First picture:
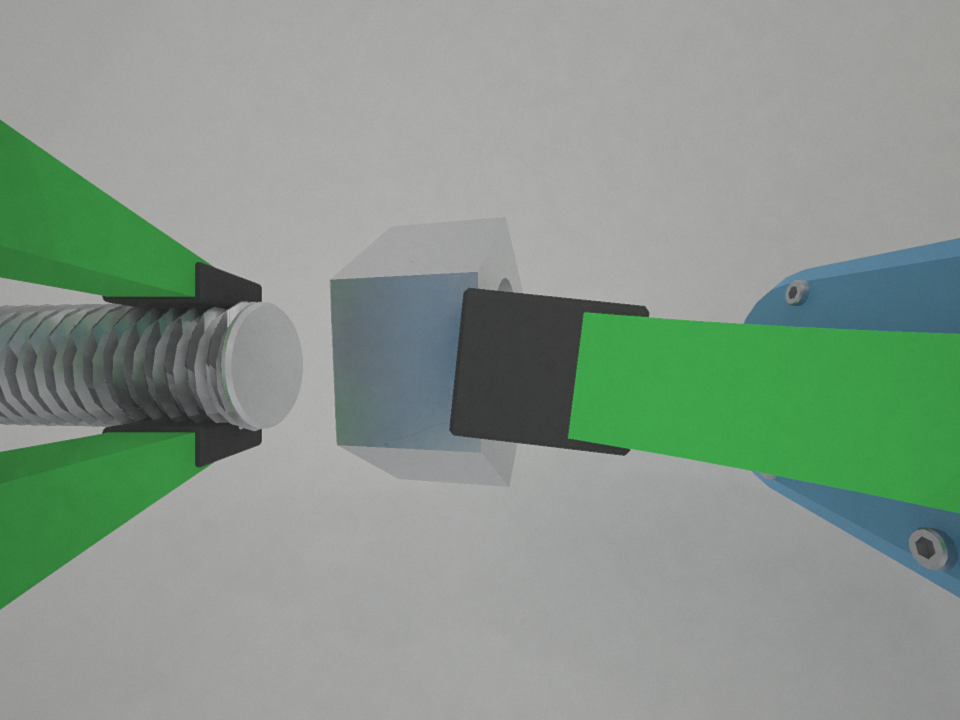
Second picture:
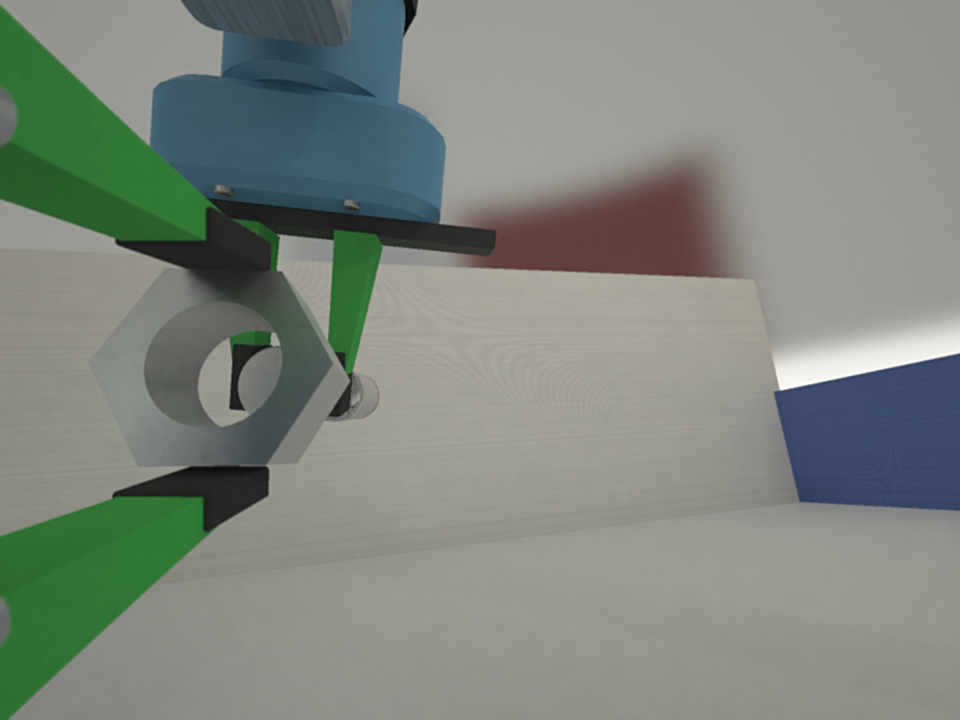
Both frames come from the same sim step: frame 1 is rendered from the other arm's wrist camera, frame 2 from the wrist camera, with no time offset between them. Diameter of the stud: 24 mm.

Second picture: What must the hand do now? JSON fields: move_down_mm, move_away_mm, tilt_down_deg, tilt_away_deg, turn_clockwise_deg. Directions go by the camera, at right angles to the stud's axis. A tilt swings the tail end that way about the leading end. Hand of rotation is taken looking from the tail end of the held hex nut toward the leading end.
{"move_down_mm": 0.1, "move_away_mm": 1.7, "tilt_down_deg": 6, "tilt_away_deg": -1, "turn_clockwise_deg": 0}
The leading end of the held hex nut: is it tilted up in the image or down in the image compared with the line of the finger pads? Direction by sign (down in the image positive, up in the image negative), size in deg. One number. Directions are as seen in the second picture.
+11
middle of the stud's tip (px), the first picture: (271, 365)
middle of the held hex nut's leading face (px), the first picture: (393, 355)
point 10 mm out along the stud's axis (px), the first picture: (323, 365)
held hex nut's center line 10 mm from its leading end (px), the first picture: (447, 355)
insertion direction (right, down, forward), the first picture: [-0.99, 0.00, 0.14]
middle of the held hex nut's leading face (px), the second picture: (254, 381)
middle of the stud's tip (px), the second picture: (279, 385)
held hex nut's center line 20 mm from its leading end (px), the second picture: (215, 363)
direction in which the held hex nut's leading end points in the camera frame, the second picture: [-0.11, 0.21, 0.97]
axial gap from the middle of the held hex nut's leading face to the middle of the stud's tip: 2.30 cm
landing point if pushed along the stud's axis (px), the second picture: (285, 385)
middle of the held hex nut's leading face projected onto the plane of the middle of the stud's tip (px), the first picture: (272, 355)
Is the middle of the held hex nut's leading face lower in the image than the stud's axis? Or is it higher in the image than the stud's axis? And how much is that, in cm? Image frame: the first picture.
higher, 0.17 cm
